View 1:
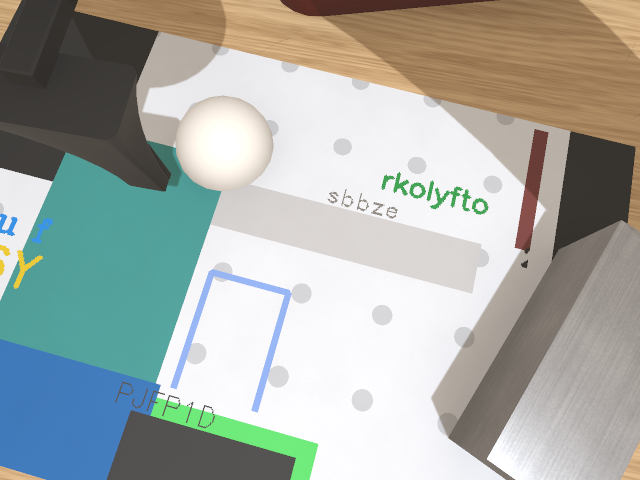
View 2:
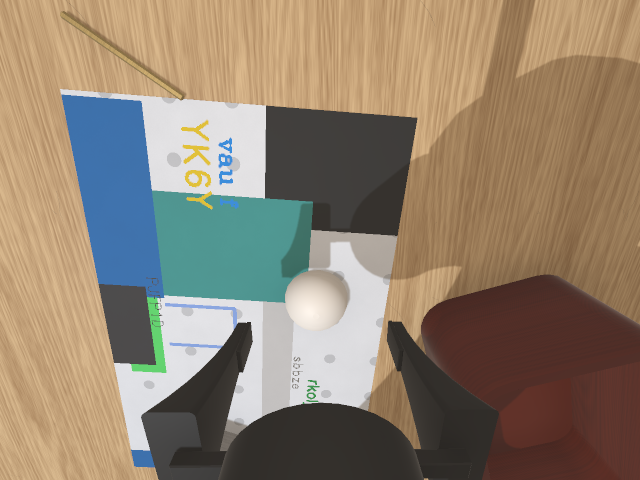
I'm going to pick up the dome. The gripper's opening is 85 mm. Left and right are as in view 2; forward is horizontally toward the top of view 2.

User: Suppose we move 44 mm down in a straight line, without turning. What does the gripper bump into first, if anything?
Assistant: Nothing
